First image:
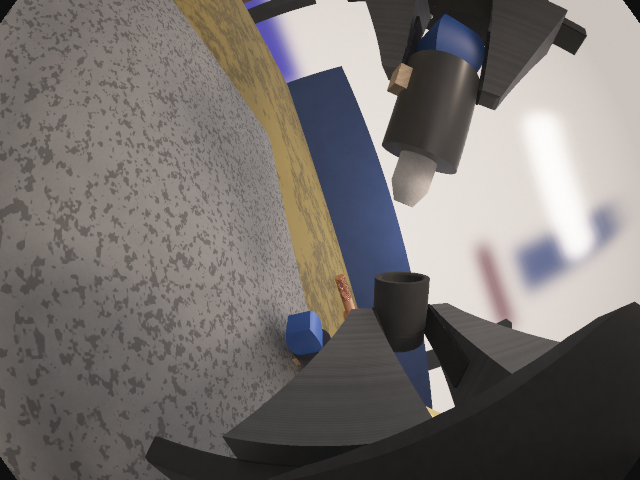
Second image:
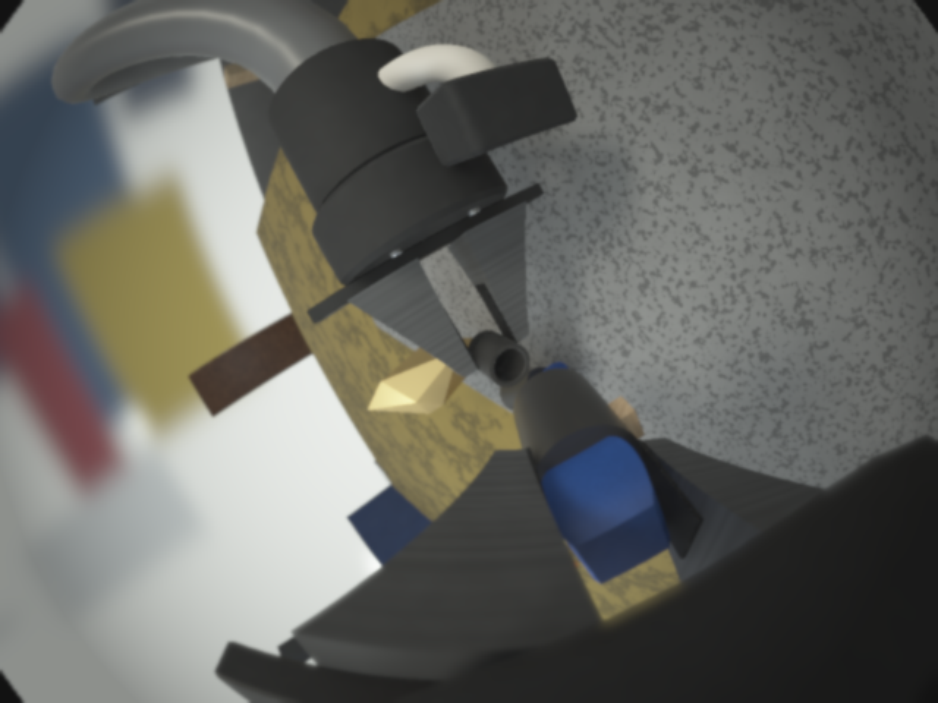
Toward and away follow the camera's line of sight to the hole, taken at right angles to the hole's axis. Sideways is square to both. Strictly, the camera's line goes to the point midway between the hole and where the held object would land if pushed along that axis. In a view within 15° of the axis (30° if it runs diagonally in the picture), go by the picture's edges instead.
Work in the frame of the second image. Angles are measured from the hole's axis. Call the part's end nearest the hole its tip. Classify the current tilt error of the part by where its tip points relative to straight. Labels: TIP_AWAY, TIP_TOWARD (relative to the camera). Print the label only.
TIP_AWAY
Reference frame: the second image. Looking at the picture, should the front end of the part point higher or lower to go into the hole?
lower
